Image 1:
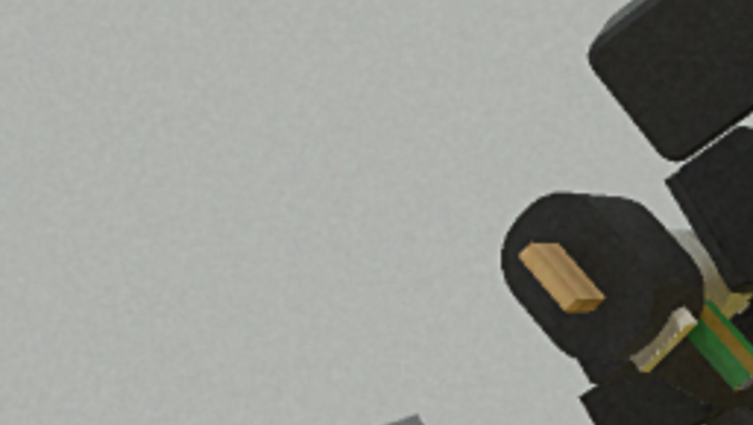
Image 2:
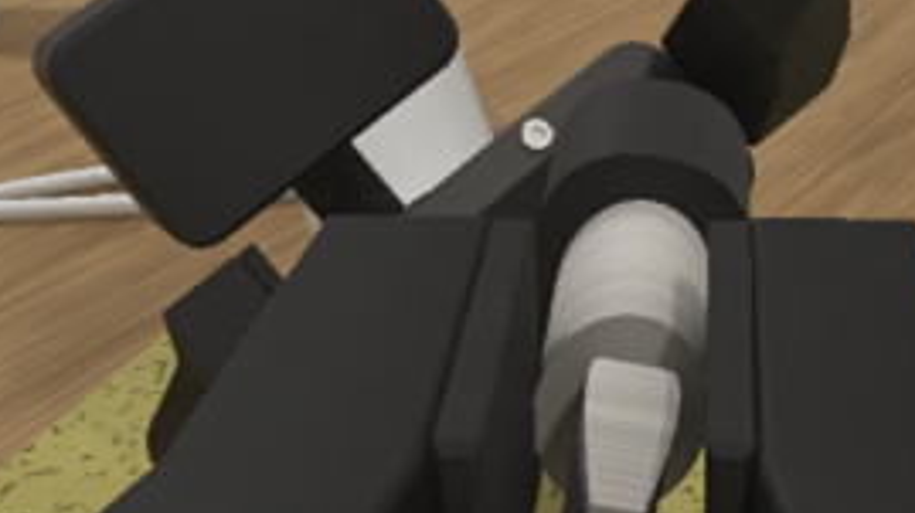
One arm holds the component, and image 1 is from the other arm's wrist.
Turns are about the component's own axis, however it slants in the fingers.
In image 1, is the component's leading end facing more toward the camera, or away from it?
Toward
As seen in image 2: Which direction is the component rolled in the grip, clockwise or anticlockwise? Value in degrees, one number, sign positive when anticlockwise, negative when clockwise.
-11
